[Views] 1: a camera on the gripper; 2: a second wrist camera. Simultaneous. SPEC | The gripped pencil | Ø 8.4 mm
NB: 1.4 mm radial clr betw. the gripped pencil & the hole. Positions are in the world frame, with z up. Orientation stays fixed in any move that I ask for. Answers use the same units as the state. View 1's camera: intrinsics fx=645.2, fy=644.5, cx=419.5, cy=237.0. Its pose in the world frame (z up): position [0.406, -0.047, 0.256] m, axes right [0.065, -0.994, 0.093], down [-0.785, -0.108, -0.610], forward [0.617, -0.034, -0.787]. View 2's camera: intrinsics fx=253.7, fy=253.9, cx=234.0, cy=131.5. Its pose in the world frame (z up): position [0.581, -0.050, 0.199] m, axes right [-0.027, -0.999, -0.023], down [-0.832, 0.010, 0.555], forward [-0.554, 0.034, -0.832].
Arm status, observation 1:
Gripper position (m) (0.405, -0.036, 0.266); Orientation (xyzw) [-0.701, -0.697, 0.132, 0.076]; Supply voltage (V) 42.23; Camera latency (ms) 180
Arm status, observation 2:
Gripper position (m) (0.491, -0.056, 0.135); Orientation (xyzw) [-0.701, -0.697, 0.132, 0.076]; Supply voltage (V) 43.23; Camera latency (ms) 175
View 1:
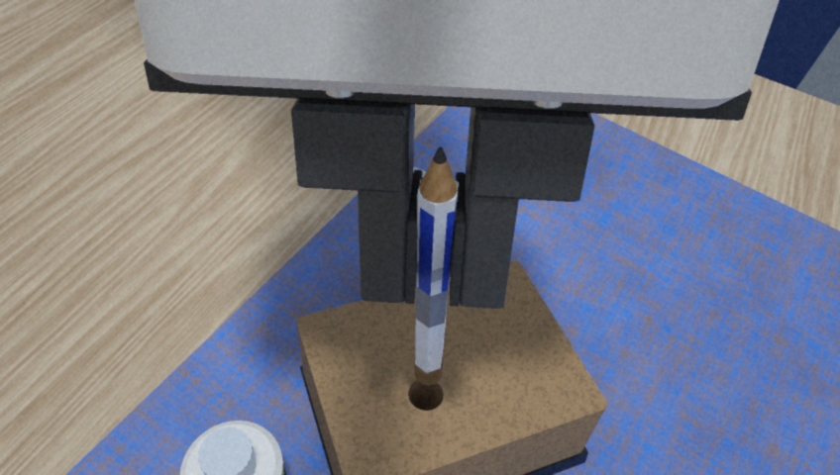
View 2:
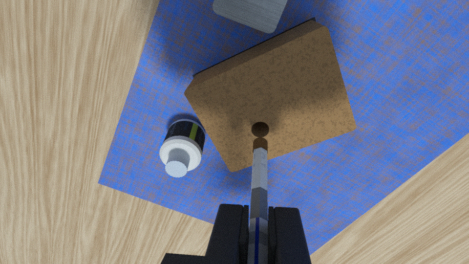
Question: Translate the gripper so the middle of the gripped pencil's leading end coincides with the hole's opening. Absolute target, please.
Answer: (0.490, -0.057, 0.121)
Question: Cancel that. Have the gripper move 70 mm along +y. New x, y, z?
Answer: (0.491, 0.014, 0.135)
